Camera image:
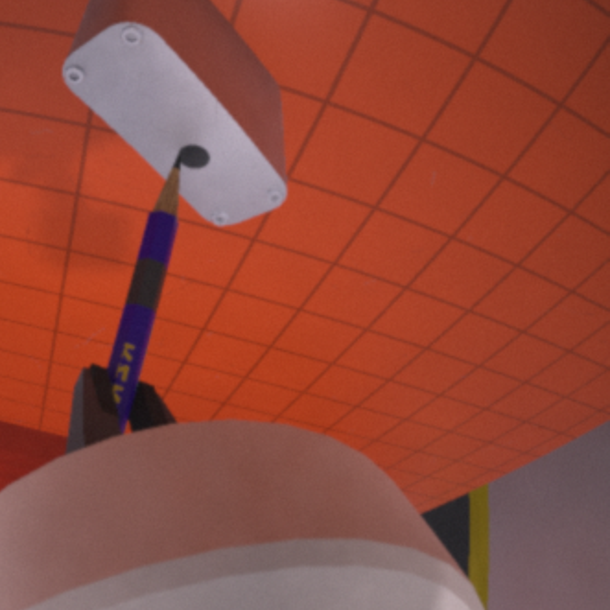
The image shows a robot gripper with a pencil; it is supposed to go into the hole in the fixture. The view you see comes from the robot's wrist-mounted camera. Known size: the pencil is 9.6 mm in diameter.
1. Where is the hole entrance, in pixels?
[193, 156]
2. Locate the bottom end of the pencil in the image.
[179, 155]
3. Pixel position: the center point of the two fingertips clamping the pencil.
[116, 388]
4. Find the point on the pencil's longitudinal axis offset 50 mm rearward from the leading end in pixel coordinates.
[142, 301]
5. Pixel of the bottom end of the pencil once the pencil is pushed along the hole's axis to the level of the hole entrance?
[179, 152]
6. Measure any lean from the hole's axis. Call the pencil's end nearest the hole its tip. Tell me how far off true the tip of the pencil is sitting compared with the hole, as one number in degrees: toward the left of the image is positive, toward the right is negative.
-5.4°
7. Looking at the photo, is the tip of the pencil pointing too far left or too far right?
It's pointing too far right.
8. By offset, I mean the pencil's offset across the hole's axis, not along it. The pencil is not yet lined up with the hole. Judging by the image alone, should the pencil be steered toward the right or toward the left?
Toward the right
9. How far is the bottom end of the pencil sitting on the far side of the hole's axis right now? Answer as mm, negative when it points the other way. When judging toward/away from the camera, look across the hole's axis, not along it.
-0.9
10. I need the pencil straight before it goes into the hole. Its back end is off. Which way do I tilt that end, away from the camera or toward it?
Toward the camera.
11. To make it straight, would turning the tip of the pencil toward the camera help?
No
